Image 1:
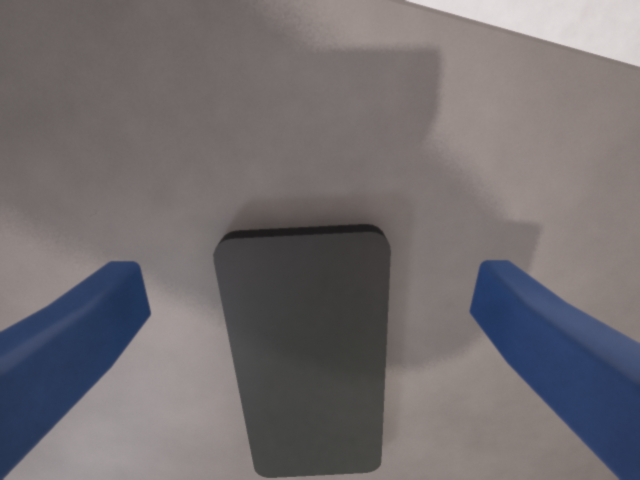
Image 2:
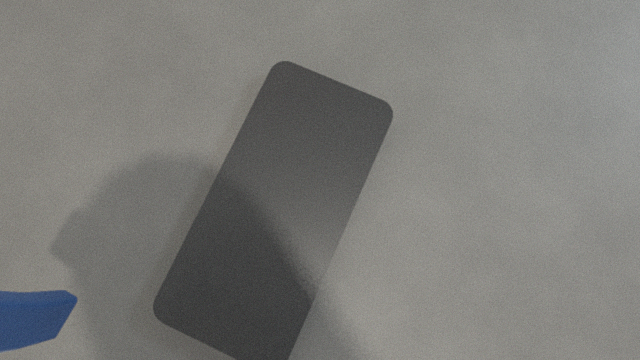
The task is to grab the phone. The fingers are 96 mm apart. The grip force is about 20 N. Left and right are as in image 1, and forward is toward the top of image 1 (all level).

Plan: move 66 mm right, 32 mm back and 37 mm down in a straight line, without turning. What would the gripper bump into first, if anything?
Nothing
